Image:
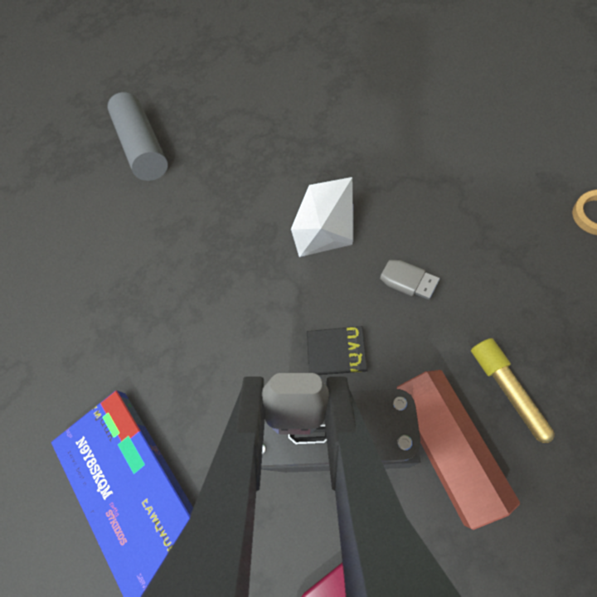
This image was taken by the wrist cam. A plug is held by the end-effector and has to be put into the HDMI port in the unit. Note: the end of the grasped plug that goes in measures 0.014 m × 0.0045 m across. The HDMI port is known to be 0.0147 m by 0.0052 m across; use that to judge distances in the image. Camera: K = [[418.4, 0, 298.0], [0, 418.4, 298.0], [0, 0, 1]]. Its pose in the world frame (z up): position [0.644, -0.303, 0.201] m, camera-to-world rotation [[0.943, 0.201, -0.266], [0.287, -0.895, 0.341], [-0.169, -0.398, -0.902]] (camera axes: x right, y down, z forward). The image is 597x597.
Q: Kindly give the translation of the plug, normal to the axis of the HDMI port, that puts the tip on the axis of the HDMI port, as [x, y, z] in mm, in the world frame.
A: [1.7, 0.5, 0.0]
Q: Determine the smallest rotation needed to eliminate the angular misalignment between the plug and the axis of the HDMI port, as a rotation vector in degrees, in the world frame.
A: [17, -6, 0]
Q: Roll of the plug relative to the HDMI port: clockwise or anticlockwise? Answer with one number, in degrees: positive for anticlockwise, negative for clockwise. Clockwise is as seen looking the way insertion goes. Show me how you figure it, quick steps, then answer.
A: Across its tip, its midline runs from (272, 427) to (316, 427)
Matched to the HDMI port, that would run from (272, 427) to (316, 427)
So it's rolled about 0°
=> 0
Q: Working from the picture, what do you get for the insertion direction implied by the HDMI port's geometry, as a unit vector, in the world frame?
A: [0.00, 0.00, -1.00]
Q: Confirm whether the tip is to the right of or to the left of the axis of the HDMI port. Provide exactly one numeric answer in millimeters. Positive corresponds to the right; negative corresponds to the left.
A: -1.8
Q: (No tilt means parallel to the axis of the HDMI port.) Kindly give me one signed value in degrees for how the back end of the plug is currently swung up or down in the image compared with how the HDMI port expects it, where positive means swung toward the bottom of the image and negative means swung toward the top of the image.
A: -14°
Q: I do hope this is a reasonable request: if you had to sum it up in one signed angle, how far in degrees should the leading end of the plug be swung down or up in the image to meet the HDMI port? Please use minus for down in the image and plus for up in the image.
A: +14°
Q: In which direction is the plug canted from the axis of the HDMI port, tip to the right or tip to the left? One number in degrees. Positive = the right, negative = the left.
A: -11
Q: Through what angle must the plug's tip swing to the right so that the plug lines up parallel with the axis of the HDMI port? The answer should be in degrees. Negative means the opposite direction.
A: 11
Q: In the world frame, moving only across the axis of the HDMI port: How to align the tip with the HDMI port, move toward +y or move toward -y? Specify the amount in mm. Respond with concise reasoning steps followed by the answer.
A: Move to the right ≈ 1.8 mm, along [0.96, 0.29, 0.00]
Move toward the bottom of the picture ≈ 0.0 mm, along [0.29, -0.96, 0.00]
y: 1.8 × 0.29 + 0.0 × -0.96 = 0.5 mm
=> +y, 0.5 mm
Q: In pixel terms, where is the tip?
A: (294, 427)
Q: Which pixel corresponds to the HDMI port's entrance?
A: (309, 434)
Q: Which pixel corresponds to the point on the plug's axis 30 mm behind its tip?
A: (295, 385)
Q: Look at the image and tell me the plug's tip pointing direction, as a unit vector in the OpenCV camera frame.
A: [-0.02, 0.61, 0.79]
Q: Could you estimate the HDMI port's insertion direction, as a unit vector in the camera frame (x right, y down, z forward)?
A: [0.17, 0.40, 0.90]
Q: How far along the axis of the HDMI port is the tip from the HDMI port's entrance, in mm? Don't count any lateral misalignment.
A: Can't tell exactly when looking along the axis: probably 8 to 25 mm. A look from the side would help.
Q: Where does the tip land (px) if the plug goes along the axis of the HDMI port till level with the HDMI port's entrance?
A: (304, 434)
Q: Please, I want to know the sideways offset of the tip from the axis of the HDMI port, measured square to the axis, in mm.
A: 1.8 mm
